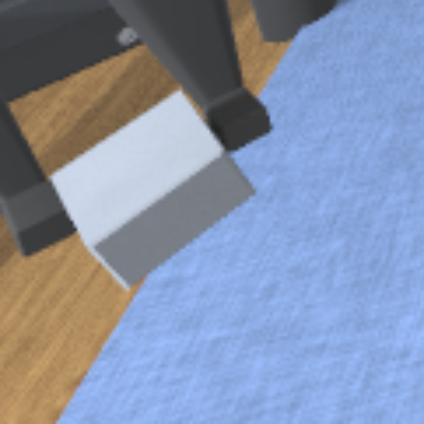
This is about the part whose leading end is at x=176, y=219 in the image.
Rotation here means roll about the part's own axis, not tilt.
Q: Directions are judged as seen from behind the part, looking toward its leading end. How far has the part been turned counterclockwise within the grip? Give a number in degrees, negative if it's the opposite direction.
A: -14
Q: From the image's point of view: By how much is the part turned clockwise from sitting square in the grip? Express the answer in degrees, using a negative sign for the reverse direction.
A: -14
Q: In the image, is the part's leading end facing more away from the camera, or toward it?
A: toward
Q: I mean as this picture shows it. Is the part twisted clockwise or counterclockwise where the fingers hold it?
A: counterclockwise
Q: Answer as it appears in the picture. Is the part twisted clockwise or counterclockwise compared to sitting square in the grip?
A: counterclockwise
